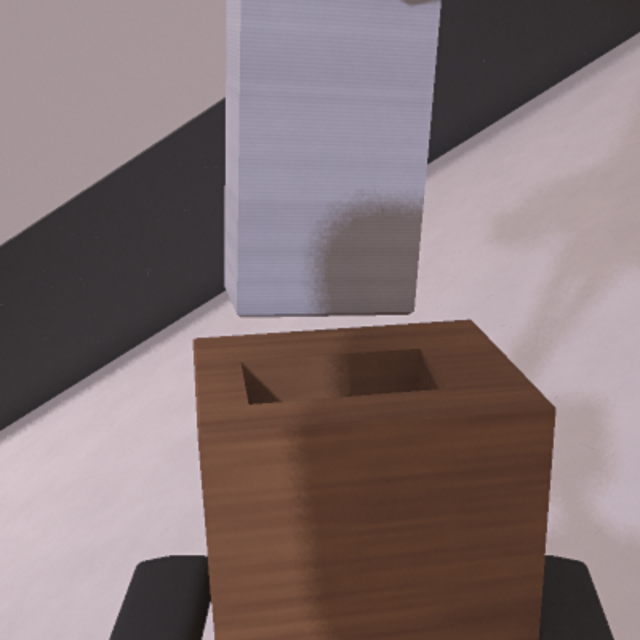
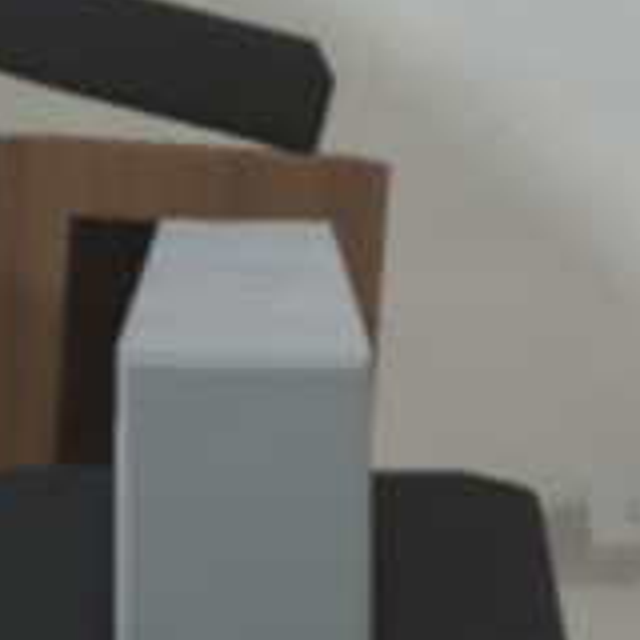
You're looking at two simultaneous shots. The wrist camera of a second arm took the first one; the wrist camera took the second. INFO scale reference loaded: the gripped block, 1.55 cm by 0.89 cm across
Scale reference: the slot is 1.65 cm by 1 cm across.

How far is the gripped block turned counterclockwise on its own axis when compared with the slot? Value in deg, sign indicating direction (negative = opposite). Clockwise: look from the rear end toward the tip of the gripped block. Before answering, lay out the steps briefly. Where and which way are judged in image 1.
Across its tip, its midline runs from [235, 303] to [394, 301]
Matched to the slot, that would run from [234, 302] to [396, 303]
So it's rolled about 4° counterclockwise
Answer: 4
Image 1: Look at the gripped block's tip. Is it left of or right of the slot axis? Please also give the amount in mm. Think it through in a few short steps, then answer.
Tip at [316, 302], slot at [340, 374]
Gap along the axis ≈ 5.0 mm
Pushed straight in, it lands at [318, 355]
Its miss has a component of 21.5 px left
Scale that way ≈ 11.24 px/mm
Offset = 21.5 / 11.24 = 1.9 mm
Answer: left, 1.9 mm
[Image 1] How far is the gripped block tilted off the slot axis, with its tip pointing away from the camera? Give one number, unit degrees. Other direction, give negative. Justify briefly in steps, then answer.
If it were straight, the gripped block would be seen about 73° from end-on
It's seen about 74° from end-on
Its rear end leans 74 - 73 = 1° farther from the camera, so its tip points closer to the camera
Answer: -1
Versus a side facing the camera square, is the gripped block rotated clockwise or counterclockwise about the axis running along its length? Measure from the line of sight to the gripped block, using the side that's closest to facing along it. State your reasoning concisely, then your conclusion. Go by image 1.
Across its tip, its midline runs from [235, 303] to [394, 301]
Square to the camera, that would run from [234, 298] to [398, 306]
So it's rolled about 12° counterclockwise
Answer: counterclockwise
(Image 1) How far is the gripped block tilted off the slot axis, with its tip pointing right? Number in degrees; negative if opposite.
-4
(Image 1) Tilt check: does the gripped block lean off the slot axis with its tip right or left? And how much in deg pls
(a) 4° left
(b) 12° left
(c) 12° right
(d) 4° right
a
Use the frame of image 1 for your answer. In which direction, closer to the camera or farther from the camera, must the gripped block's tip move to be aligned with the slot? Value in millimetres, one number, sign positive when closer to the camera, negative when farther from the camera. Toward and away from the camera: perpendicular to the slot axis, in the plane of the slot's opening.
5.0
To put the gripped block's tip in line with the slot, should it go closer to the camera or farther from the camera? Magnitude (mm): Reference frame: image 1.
closer, 5.0 mm
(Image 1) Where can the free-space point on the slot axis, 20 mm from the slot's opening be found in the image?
[335, 137]
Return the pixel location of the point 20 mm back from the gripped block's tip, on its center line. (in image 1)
[327, 67]
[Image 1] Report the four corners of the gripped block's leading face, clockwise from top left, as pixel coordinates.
[229, 291], [383, 289], [407, 315], [241, 317]
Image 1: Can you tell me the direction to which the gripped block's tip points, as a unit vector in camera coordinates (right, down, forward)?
[-0.06, 0.93, 0.36]
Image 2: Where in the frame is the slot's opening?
[148, 369]
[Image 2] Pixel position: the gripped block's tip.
[244, 364]
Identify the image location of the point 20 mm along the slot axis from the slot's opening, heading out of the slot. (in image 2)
[133, 412]
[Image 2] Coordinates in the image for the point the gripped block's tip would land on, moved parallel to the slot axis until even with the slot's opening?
[243, 355]
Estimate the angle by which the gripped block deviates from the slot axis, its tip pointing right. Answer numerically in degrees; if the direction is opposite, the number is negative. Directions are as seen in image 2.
0
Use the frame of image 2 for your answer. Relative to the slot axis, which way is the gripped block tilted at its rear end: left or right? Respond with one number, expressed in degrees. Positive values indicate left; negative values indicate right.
0
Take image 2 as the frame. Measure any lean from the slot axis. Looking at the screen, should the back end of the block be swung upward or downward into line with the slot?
upward
